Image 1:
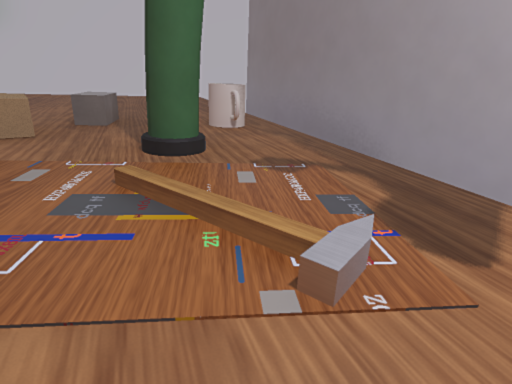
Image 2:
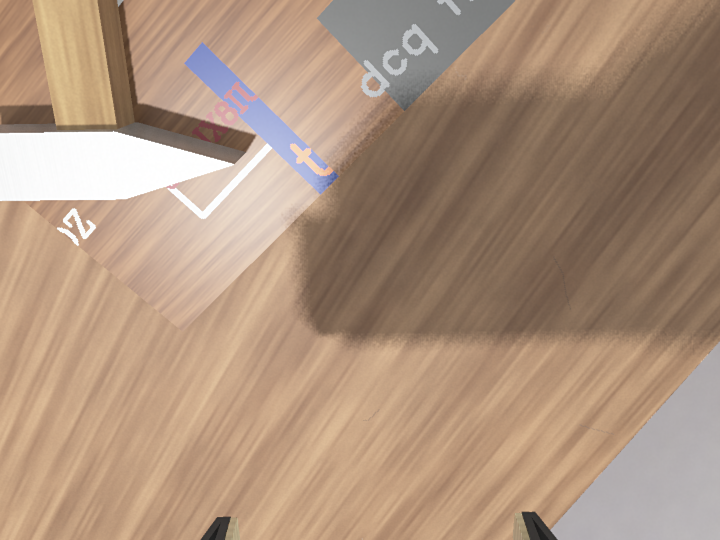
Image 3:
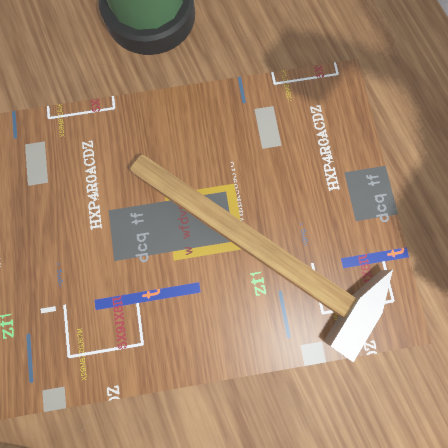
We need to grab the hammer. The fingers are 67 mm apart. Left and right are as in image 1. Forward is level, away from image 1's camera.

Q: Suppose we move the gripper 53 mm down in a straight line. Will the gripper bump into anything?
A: No.
